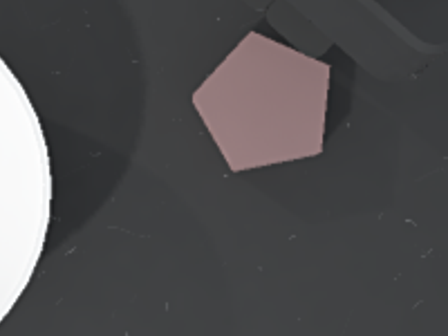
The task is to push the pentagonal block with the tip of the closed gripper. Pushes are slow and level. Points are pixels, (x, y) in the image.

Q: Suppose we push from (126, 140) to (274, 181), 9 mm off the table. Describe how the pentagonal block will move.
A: It slides, and turns counterclockwise by about 35° (seen from above).
